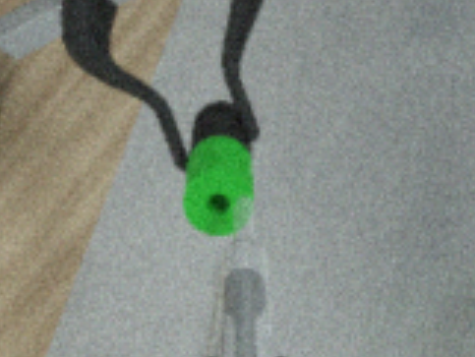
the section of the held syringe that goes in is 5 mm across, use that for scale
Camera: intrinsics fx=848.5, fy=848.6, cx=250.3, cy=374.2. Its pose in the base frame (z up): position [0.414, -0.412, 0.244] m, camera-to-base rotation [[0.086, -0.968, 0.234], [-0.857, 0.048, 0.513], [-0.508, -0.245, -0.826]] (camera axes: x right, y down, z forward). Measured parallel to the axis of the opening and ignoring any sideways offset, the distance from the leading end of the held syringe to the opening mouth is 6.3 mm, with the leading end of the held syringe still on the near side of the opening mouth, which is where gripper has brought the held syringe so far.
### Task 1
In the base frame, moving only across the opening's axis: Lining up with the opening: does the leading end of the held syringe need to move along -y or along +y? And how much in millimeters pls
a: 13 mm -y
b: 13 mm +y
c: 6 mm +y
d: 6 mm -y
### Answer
c
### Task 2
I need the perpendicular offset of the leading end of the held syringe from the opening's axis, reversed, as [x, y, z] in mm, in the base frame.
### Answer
[-2.6, 6.4, 1.1]
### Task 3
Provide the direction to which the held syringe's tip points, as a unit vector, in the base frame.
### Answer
[0.79, 0.38, -0.49]
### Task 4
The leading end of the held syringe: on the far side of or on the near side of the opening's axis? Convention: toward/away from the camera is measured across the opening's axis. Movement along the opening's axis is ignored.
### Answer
near side
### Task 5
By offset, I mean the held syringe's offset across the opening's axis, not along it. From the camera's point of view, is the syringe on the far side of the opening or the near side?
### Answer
The near side
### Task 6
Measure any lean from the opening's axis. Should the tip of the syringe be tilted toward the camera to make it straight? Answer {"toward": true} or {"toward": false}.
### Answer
{"toward": false}
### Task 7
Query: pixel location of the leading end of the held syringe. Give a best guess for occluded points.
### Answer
x=243, y=203
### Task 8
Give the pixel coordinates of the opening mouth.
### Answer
x=218, y=204
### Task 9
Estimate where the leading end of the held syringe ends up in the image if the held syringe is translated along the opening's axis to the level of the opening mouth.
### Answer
x=243, y=192
